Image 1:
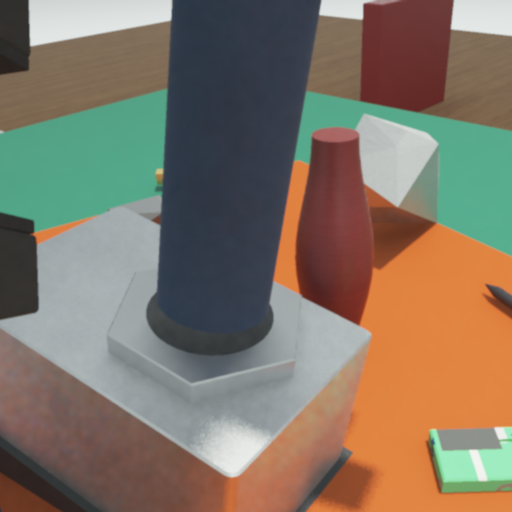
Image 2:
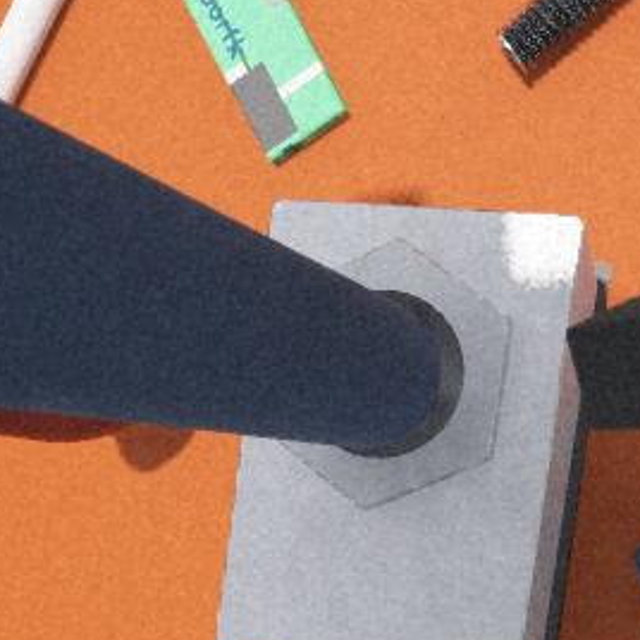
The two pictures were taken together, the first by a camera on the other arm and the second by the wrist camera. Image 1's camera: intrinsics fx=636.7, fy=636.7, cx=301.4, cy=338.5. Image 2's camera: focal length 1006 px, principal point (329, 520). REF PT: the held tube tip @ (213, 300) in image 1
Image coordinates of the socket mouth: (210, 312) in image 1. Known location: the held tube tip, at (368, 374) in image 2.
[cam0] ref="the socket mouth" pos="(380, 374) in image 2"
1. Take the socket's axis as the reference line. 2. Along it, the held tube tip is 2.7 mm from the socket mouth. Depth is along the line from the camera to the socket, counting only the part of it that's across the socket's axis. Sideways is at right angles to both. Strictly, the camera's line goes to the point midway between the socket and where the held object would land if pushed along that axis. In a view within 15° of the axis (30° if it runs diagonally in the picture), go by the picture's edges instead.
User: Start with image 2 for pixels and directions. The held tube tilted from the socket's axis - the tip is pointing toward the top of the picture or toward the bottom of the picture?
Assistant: Up
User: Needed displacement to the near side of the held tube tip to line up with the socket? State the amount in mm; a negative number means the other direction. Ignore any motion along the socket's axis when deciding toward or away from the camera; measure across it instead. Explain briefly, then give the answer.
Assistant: Image 2: tip at (368, 374), socket at (380, 374)
Image 1: tip at (213, 300), socket at (210, 312)
Let g be the gap along the axis, d the offset away from image 2's camera, and s the offset downward in image 2
s ≈ 0.9 mm
In image 2 it looks 1.9 mm out along the axis: 0.28 g + 0.96 d - 0.01 s = 1.9
In image 1 it looks 3.0 mm out along the axis: 0.78 g + 0.36 d + 0.52 s = 3.0
Solving: g = 2.7 mm, d = 1.2 mm
Answer: +1.2
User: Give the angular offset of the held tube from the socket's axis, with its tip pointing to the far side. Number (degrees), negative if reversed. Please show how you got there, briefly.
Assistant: If it were straight, the held tube would be seen about 17° from end-on
It's seen about 23° from end-on
Its tail end leans 23 - 17 = 6° to the far side, so its tip points to the near side
Answer: -6
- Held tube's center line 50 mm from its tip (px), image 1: (237, 91)
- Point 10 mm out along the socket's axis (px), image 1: (212, 279)
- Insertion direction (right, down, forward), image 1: [-0.13, 0.75, 0.65]
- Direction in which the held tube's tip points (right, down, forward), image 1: [-0.17, 0.81, 0.57]
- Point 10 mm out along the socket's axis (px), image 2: (365, 367)
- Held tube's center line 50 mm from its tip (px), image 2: (234, 334)
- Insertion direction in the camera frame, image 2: [0.30, -0.02, 0.95]
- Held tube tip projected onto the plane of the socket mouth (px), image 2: (372, 376)
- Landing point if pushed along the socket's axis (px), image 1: (213, 309)
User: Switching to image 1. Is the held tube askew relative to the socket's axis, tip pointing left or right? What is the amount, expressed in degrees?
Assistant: Left, 3 degrees
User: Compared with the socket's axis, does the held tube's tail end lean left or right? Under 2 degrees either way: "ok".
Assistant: Right
